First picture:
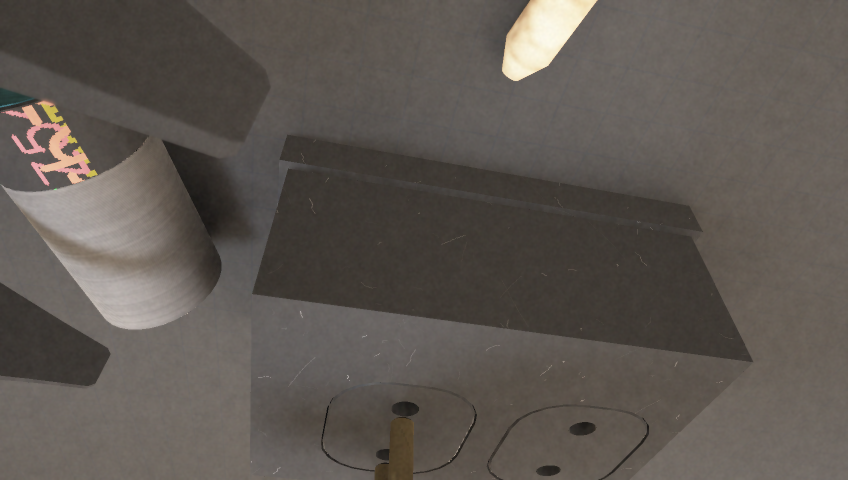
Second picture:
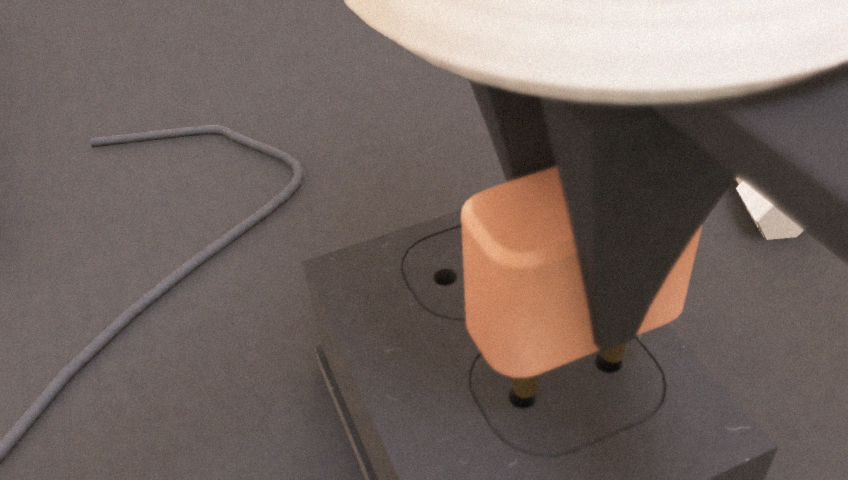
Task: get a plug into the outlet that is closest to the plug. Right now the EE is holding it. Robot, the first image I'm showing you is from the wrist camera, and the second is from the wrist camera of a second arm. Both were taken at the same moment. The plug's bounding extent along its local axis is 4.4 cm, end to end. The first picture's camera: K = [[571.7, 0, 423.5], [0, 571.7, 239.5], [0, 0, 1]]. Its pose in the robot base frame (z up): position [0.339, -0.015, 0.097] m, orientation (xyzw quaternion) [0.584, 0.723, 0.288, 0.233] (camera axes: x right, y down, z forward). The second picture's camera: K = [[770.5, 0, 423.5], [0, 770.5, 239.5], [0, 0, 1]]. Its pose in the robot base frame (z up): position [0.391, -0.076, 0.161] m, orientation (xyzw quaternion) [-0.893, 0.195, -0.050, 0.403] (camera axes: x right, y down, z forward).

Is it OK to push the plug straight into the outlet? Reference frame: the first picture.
Yes. It's lined up and straight, so slide it straight in.
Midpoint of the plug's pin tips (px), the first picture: (393, 445)
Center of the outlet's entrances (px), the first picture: (396, 433)
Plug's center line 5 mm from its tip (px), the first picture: (392, 469)
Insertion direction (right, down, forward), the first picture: [0.00, -0.69, 0.73]
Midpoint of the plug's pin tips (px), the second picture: (568, 372)
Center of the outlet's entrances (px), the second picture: (566, 379)
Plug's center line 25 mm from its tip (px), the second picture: (577, 279)
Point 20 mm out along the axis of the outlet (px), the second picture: (572, 308)
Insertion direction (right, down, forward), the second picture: [0.07, 0.74, 0.67]
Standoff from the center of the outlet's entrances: 0.0025 m
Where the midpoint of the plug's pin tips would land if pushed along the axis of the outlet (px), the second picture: (568, 380)
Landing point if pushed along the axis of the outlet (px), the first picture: (393, 433)
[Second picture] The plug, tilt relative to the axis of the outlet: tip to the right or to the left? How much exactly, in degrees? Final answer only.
0 deg
